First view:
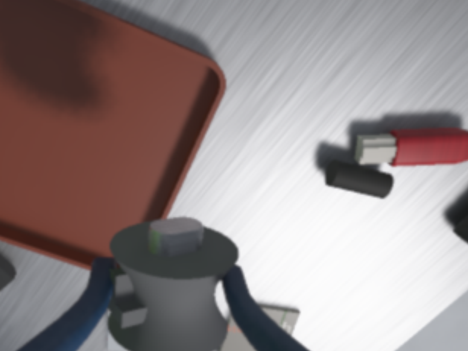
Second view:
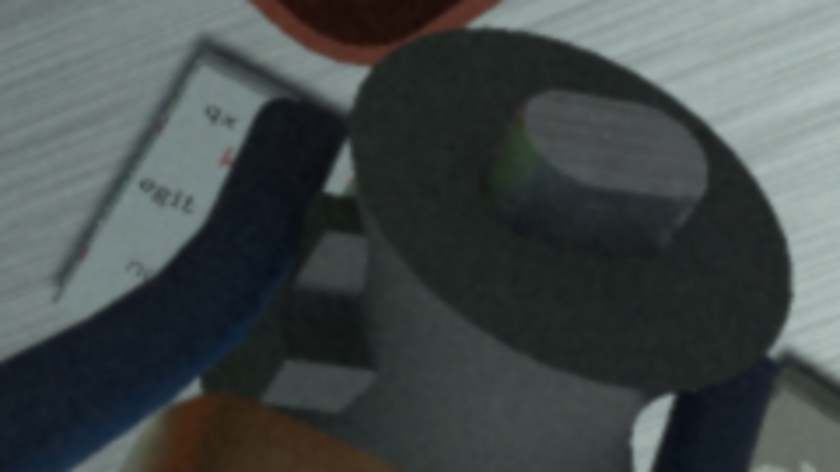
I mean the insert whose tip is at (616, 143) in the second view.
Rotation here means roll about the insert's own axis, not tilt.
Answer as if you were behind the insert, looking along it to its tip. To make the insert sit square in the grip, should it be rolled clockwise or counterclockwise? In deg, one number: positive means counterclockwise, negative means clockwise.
28
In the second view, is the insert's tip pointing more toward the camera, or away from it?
Toward
